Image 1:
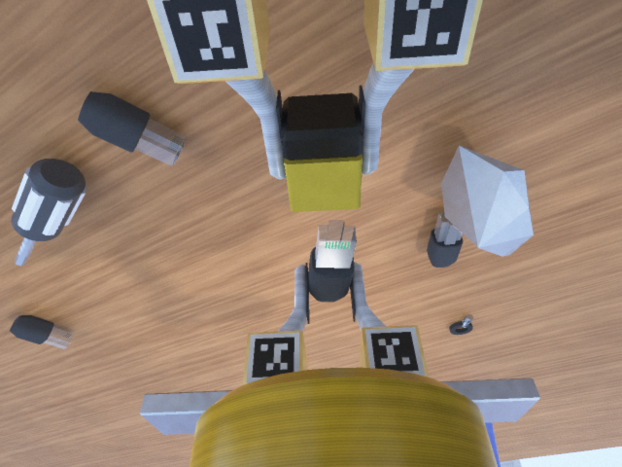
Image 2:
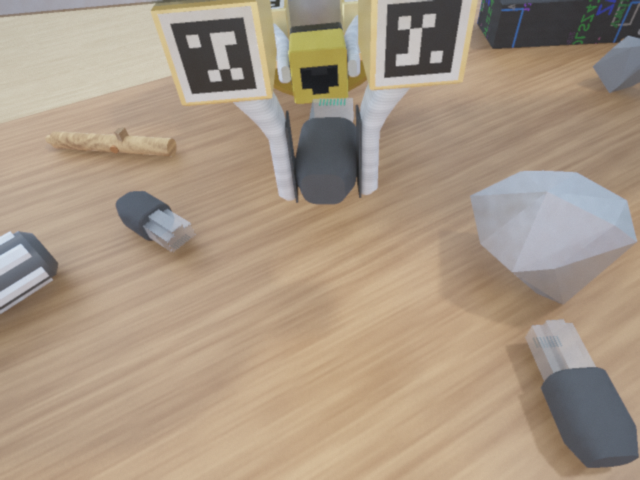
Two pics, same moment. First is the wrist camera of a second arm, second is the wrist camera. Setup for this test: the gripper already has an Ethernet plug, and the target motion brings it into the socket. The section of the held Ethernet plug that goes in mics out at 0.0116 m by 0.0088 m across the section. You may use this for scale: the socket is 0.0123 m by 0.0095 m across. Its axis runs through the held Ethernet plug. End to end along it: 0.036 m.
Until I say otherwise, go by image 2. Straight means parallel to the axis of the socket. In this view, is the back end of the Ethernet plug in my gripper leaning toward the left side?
Yes
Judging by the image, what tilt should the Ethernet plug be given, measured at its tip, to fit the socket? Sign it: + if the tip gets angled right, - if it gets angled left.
-7°
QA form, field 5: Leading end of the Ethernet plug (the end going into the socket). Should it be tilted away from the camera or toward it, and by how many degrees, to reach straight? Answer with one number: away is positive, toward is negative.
3°
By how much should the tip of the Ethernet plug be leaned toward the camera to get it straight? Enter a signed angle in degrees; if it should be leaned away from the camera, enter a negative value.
-3°
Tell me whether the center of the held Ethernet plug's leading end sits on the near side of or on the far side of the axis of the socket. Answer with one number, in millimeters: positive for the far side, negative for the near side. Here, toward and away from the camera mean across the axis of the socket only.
+1.1
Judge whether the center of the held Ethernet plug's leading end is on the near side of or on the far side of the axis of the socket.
far side
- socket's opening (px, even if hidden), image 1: (324, 189)
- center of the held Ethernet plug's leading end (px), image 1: (337, 232)
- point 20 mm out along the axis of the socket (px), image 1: (326, 237)
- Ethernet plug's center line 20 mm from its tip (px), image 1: (330, 268)
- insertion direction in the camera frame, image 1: [-0.06, -0.67, -0.74]
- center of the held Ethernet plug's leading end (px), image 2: (333, 108)
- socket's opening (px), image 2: (319, 77)
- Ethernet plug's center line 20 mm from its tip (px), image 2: (328, 149)
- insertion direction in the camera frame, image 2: [-0.03, -0.72, 0.70]
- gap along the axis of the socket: 19.4 mm
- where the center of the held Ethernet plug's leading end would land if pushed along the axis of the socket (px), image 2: (330, 79)
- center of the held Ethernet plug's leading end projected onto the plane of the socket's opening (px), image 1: (336, 185)
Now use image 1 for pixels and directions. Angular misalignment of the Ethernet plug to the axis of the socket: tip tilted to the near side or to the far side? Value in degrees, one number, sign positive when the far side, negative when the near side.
-3
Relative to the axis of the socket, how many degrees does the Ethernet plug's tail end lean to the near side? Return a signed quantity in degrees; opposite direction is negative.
-3
